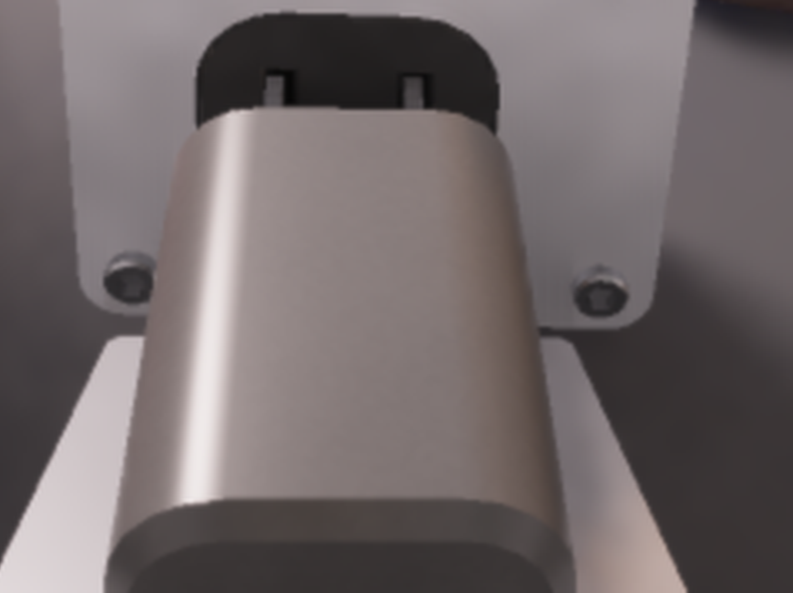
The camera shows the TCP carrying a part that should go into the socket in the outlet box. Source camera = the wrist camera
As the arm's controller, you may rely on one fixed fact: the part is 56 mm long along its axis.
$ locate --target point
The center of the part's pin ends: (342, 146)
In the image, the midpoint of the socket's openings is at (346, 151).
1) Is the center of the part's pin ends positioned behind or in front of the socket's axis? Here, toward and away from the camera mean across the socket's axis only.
In front
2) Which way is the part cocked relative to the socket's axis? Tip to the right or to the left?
Left
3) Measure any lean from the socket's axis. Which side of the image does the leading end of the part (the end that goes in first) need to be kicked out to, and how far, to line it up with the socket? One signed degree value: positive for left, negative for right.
-2.0°
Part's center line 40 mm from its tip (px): (339, 510)
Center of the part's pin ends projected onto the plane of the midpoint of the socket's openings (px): (342, 143)
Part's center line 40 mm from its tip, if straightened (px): (319, 509)
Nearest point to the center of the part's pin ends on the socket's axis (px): (345, 153)
